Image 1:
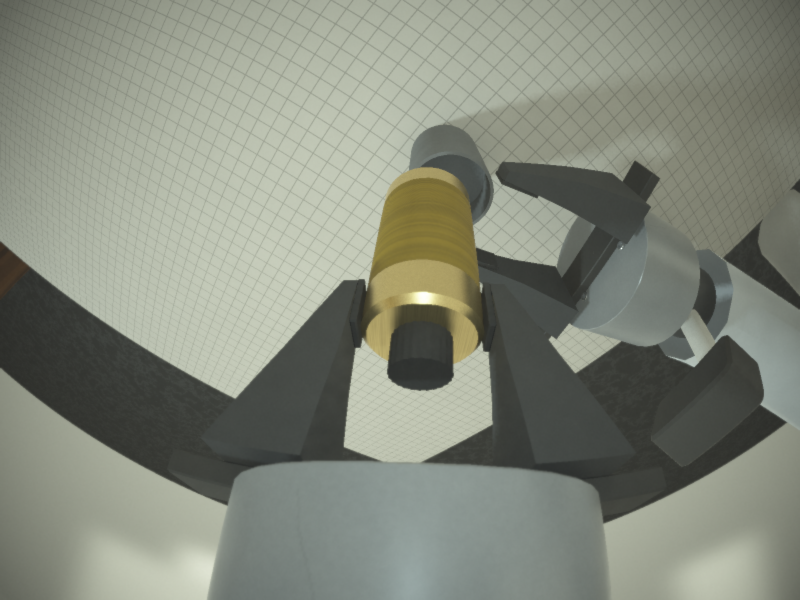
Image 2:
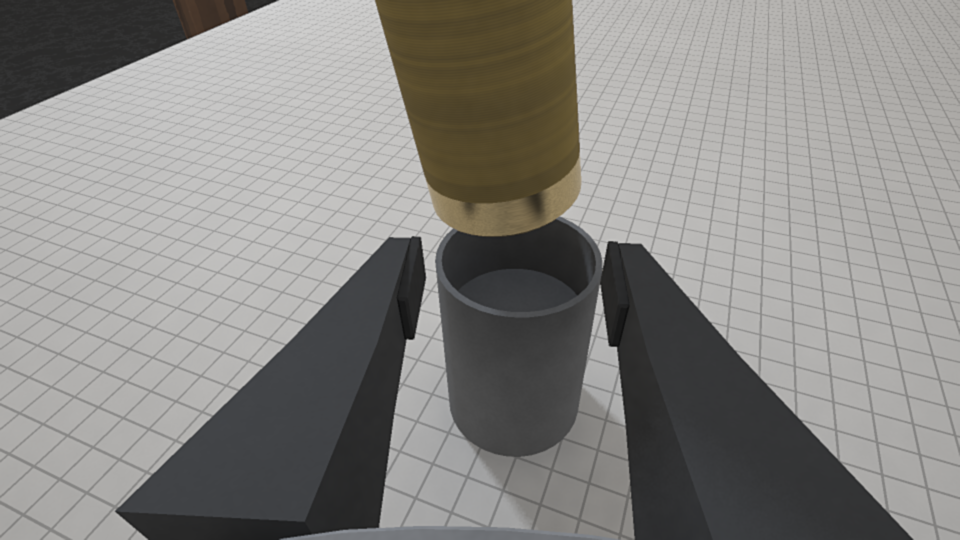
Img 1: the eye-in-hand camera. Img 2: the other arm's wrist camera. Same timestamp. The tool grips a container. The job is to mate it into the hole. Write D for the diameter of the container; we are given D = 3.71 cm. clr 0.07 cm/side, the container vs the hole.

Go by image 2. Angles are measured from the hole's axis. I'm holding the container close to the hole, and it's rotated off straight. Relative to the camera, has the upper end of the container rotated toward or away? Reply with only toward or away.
toward

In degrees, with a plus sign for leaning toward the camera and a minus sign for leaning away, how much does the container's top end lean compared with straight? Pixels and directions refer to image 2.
+2°

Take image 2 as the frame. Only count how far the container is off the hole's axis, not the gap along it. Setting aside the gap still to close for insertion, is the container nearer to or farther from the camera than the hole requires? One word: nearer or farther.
farther

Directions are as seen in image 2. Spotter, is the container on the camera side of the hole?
No

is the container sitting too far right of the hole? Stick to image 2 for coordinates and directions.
no

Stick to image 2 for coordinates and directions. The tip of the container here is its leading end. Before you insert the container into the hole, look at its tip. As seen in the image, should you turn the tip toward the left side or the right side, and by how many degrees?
The left side, 8 degrees
